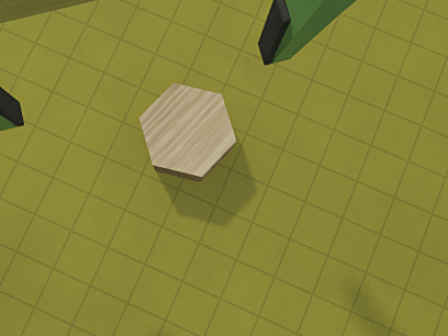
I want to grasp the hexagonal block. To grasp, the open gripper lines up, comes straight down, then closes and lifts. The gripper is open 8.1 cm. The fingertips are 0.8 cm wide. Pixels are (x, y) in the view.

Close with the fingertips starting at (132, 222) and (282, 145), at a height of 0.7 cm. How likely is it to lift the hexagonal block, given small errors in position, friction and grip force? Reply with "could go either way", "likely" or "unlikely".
unlikely
